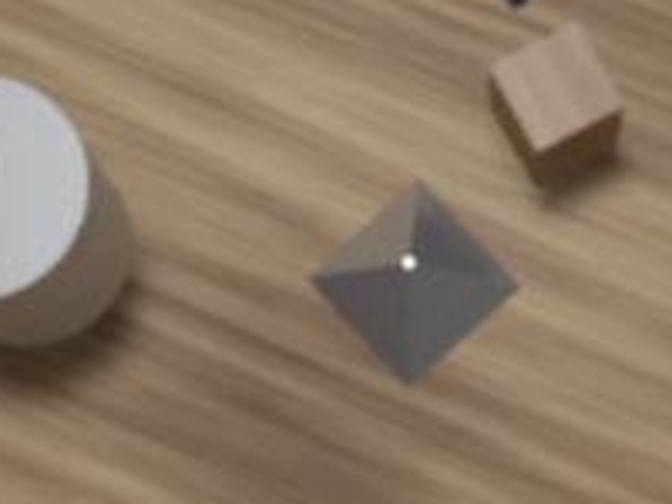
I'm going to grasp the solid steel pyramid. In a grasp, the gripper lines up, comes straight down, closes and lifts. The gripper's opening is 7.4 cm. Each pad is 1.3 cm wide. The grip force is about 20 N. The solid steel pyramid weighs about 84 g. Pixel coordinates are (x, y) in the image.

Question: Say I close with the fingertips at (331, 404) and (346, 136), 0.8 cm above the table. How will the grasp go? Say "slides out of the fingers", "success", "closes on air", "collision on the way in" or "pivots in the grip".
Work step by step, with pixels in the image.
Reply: Way in: clear.
The fingers overlap it by 0.3 cm from their tips.
They meet a corner or a slope.
That's too steep for friction to hold.
Answer: slides out of the fingers
